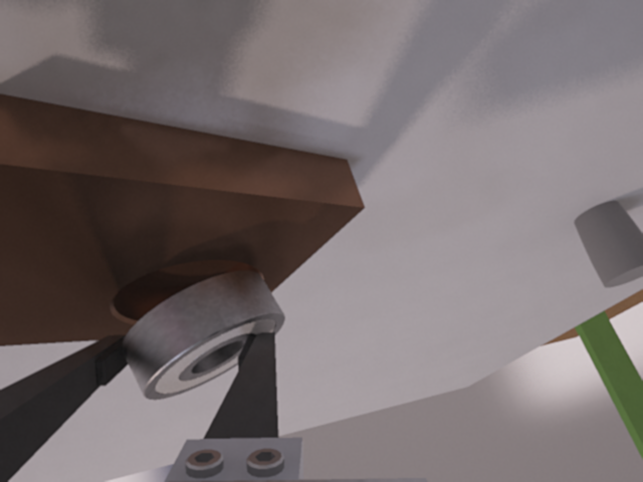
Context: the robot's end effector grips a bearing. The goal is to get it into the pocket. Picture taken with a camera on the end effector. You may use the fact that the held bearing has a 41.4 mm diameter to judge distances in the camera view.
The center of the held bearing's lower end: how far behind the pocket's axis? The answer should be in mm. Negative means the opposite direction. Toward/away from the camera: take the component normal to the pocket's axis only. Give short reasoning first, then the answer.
Leading end at (195, 315), pocket at (190, 296)
Gap along the axis ≈ 8.6 mm
Pushed straight in, it lands at (190, 287)
Its miss has a component of 9.0 px toward the viewer
Scale that way ≈ 1.41 px/mm
Offset = 9.0 / 1.41 = 6.4 mm
Answer: -6.4
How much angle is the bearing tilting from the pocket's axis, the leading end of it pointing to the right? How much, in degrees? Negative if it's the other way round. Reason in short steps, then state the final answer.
Leading end at (195, 315)
10 mm back along its center line: (212, 346)
If it were straight, that would be at (202, 350)
The difference has a component of 10.7 px to the right
At about 3.87 px/mm, that's 10.7 / 3.87 = 2.8 mm
Its tail end leans asin(2.8 / 10) = 16° that way, so its leading end points to the left
Answer: -16
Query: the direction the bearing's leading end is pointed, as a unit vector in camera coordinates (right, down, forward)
[-0.53, -0.79, 0.33]
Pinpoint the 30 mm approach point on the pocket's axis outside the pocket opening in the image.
(209, 398)
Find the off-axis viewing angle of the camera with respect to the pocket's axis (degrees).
67
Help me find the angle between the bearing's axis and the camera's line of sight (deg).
71
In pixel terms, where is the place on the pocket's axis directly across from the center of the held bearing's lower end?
(195, 324)
